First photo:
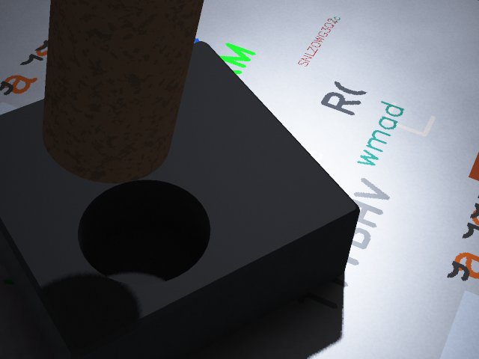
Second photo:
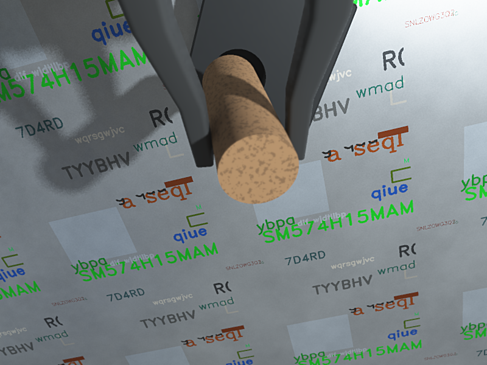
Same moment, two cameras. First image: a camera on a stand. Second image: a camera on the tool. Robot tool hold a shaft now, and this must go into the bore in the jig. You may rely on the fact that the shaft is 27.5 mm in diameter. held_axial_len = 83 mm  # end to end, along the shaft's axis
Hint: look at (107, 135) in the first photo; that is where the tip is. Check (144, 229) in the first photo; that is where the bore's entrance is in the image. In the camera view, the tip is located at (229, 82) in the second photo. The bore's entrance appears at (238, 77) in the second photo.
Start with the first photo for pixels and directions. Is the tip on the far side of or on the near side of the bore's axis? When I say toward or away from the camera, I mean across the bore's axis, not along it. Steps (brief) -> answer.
The first photo: tip at (107, 135), bore at (144, 229)
The second photo: tip at (229, 82), bore at (238, 77)
Let g be the gap along the axis, d the offset away from the first photo's camera, and s the offset to the right in the first photo
s ≈ -6.7 mm
In the first photo it looks 20.9 mm out along the axis: 0.61 g + 0.79 d + 0.02 s = 20.9
In the second photo it looks 2.2 mm out along the axis: 0.23 g - 0.73 d + 0.65 s = 2.2
Solving: g = 32.7 mm, d = 1.3 mm
So: far side
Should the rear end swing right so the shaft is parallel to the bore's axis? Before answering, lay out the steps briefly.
Tip at (107, 135)
30 mm back along its center line: (123, 25)
If it were straight, that would be at (95, 25)
The difference has a component of 27.7 px right
At about 5.33 px/mm, that's 27.7 / 5.33 = 5.2 mm
Its rear end leans asin(5.2 / 30) = 10° that way, so its tip points left
So: no
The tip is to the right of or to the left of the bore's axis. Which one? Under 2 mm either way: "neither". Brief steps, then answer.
Tip at (107, 135), bore at (144, 229)
Gap along the axis ≈ 32.8 mm
Pushed straight in, it lands at (117, 227)
Its miss has a component of 27.3 px left
Scale that way ≈ 4.09 px/mm
Offset = 27.3 / 4.09 = 6.7 mm
So: left
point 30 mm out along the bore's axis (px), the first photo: (139, 146)
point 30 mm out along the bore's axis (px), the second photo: (238, 91)
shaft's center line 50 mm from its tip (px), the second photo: (244, 126)
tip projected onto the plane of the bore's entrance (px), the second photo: (230, 68)
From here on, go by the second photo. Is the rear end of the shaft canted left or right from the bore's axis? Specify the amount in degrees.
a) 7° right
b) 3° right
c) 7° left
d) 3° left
a
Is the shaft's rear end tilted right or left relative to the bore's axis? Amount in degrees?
right, 7°
